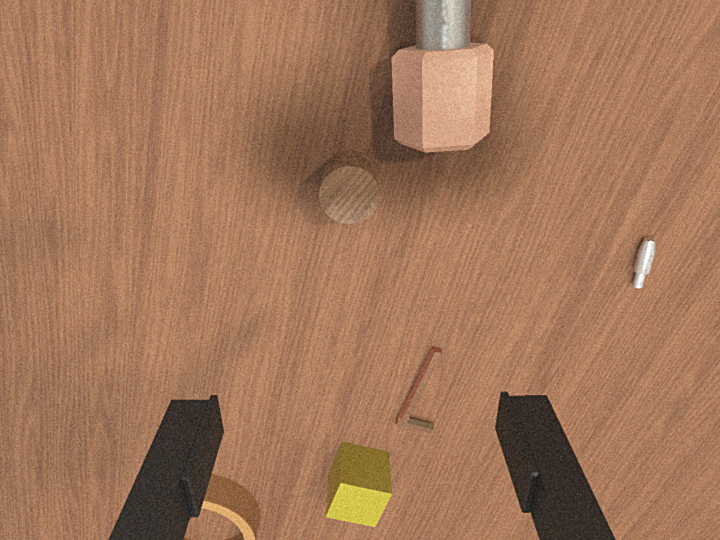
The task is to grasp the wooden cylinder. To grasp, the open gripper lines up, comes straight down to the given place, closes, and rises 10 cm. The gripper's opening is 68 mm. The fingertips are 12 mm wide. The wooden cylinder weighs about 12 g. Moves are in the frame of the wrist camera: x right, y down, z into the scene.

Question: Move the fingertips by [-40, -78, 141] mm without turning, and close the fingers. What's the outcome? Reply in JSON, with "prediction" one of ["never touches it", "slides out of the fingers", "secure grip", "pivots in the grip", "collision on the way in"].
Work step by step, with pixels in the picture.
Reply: Open fingertips: [217, 187] and [348, 185]
Their height above the table: 16 mm
Way in: a finger hits the wooden cylinder at [351, 183].
Answer: {"prediction": "collision on the way in"}

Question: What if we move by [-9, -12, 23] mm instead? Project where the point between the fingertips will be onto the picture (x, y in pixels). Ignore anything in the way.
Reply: [330, 349]

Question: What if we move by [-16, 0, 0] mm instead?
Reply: [293, 411]

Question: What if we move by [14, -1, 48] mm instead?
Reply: [401, 368]

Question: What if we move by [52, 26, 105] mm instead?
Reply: [475, 404]

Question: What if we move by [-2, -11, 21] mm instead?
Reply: [354, 351]

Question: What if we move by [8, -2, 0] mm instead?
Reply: [393, 403]
